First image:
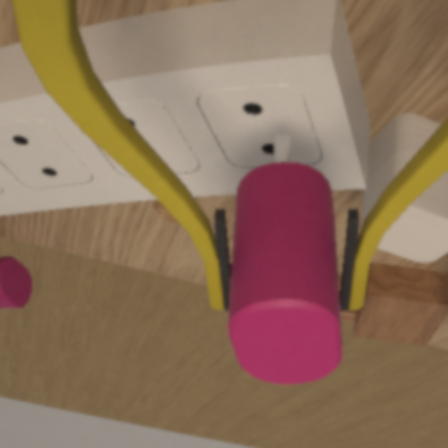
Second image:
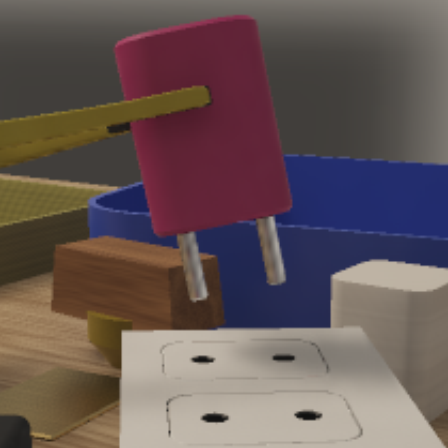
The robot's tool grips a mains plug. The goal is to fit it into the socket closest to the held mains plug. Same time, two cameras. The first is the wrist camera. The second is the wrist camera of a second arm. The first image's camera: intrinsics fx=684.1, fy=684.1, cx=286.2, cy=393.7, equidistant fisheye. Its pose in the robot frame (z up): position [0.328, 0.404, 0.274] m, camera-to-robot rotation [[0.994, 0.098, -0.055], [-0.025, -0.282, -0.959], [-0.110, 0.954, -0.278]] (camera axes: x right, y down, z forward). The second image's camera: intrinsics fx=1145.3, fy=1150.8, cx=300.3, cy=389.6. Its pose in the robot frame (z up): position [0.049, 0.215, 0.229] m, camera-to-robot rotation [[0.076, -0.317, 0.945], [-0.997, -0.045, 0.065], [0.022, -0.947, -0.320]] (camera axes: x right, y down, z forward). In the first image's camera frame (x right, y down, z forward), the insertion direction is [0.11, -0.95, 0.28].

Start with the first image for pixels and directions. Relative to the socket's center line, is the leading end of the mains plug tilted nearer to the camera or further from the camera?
Further
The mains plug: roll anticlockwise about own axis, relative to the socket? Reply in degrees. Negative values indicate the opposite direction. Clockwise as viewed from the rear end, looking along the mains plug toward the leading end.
-6
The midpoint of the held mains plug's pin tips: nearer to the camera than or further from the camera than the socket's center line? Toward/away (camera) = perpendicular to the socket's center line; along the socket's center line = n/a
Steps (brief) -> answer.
The first image: leading end at (286, 165), socket at (262, 129)
The second image: leading end at (238, 291), socket at (243, 358)
Let g be the gap along the axis, d the offset away from the first image's camera, and s the offset to the right in the first image
s ≈ 8.4 mm
In the first image it looks 8.7 mm out along the axis: 0.79 g + 0.61 d - 0.02 s = 8.7
In the second image it looks -1.3 mm across the axis (right is positive): 0.97 d + 0.25 s = -1.3
Solving: g = 13.9 mm, d = -3.5 mm
Answer: Nearer
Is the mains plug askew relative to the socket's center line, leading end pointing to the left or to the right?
Left
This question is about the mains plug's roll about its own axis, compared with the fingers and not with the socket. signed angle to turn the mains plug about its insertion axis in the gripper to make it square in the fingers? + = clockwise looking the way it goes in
+7°
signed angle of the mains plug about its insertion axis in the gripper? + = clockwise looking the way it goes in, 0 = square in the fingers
-7°
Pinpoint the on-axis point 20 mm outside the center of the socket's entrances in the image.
(252, 185)
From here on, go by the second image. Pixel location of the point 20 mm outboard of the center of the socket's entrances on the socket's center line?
(244, 274)
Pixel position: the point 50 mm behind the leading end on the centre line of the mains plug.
(194, 77)
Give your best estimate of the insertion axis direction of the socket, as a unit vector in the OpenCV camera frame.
[-0.02, 0.95, 0.32]
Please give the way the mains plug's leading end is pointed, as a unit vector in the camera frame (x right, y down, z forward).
[0.19, 0.96, 0.19]
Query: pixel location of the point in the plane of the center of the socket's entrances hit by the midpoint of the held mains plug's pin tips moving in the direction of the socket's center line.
(238, 347)
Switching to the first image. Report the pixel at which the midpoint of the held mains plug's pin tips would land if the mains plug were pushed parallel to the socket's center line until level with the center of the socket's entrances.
(292, 126)
